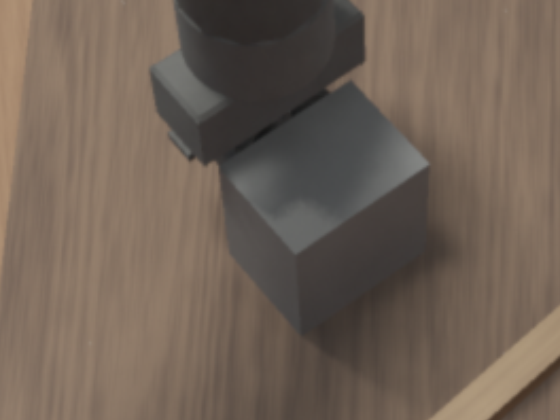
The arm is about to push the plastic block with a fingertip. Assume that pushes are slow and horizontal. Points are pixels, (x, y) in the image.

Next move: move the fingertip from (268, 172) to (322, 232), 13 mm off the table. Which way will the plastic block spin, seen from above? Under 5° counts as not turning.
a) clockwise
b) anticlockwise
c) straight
c
